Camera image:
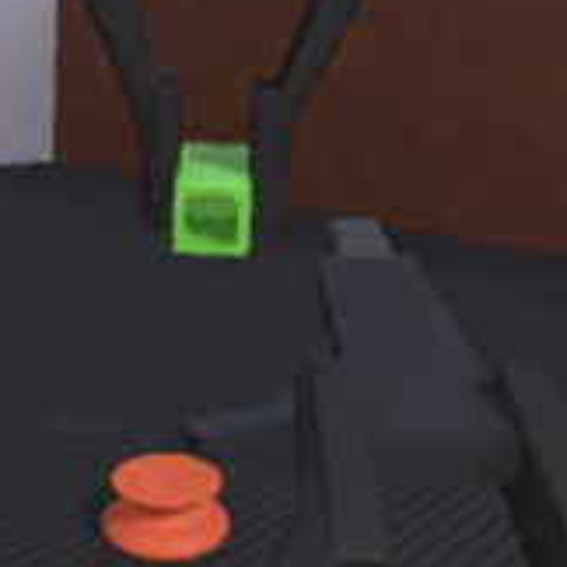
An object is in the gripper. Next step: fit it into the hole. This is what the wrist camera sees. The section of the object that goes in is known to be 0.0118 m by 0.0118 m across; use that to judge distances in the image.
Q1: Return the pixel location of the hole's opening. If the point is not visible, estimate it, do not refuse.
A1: (211, 219)
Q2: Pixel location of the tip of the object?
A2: (351, 241)
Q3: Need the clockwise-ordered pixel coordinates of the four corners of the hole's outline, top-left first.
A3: (185, 193), (239, 195), (237, 246), (183, 244)
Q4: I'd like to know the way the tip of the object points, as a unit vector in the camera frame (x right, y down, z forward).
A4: [0.01, -0.22, 0.98]
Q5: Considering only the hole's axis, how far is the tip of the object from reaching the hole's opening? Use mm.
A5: 0 mm
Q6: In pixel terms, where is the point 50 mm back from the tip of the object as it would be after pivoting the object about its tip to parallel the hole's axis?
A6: (387, 343)
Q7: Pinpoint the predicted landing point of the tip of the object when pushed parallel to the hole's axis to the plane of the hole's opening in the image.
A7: (350, 240)
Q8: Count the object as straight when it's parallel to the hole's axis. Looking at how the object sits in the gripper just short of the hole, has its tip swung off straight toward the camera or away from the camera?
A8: Its tip has swung 2° away from the camera.
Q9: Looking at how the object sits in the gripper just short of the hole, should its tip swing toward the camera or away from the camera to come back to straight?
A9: Its tip should swing 2° toward the camera.
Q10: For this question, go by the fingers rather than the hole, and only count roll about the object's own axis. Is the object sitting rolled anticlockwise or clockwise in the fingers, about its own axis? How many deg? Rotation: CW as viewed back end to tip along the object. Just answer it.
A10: 0°
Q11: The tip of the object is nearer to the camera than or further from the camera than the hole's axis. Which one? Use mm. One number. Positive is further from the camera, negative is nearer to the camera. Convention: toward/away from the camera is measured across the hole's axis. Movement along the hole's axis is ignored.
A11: 10
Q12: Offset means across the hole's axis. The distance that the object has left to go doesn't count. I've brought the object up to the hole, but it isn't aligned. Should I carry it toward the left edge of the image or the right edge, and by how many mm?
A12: The left edge, 32 mm
